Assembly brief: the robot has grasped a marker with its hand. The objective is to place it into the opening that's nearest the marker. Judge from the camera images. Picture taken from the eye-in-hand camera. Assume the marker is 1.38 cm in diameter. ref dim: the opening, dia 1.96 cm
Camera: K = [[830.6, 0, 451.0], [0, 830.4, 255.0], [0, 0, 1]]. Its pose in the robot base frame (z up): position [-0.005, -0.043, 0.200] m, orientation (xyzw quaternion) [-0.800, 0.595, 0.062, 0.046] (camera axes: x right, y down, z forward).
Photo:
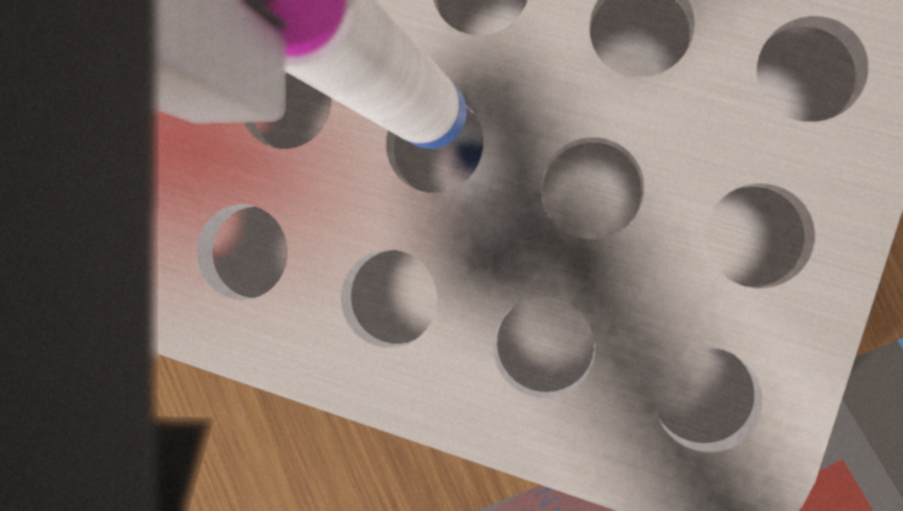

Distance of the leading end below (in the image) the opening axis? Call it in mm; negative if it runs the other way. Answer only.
-5.5
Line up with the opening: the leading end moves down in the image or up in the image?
Down
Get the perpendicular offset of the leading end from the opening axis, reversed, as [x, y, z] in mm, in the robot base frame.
[-5.2, -1.6, 0.0]
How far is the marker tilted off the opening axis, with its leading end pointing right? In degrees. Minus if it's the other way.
2
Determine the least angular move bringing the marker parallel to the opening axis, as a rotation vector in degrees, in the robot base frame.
[2, 1, 0]
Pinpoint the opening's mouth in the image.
(434, 143)
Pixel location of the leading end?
(432, 113)
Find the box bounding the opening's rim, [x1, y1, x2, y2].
[386, 94, 483, 192]
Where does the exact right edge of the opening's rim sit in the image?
(483, 142)
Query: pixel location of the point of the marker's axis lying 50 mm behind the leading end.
(354, 51)
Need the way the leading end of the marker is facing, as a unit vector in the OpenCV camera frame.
[0.19, 0.00, 0.98]
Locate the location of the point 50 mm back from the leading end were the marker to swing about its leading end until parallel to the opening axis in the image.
(366, 51)
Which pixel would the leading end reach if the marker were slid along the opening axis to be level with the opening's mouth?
(434, 115)
